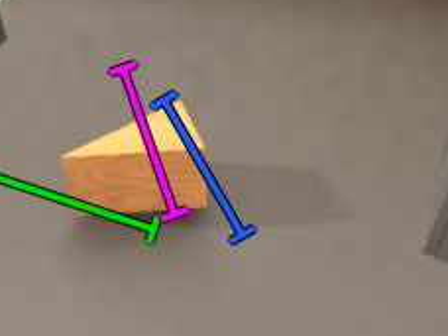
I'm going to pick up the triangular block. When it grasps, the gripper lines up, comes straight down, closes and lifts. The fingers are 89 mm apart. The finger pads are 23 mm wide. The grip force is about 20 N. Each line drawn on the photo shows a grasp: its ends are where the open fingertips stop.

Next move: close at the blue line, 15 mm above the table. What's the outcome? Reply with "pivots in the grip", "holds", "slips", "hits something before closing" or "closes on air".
holds
